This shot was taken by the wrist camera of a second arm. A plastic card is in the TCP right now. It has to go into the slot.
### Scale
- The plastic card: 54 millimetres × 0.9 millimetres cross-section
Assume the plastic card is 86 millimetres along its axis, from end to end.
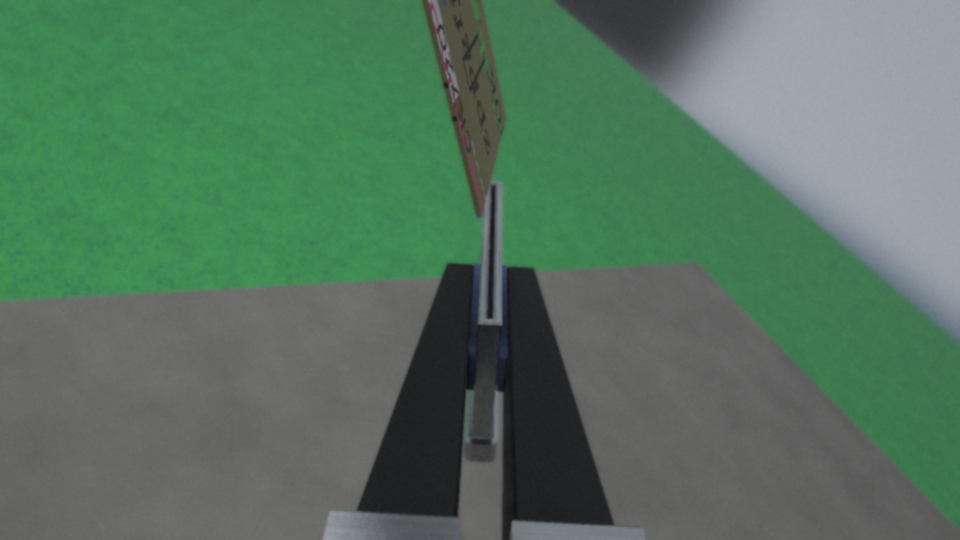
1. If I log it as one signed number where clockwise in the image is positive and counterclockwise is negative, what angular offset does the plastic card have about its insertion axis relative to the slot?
5°

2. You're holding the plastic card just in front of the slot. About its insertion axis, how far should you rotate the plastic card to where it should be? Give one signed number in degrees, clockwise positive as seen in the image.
-5°

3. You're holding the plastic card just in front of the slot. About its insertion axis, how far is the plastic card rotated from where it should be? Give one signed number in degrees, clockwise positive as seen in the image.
+5°

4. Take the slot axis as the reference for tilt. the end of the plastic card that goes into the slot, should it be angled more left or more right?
left

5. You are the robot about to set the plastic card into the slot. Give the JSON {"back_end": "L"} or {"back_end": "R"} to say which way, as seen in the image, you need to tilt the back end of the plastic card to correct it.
{"back_end": "R"}

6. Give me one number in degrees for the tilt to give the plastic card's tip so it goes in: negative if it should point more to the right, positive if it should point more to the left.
+16°

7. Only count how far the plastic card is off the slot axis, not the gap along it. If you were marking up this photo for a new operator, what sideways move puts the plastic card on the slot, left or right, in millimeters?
Right, 0.8 mm

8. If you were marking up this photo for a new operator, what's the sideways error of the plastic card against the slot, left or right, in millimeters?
Left, 0.8 mm

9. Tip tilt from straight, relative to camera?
5° toward the camera.

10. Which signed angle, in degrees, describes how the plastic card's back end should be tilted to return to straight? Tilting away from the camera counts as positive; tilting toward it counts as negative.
-5°

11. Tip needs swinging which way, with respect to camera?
Away from the camera.
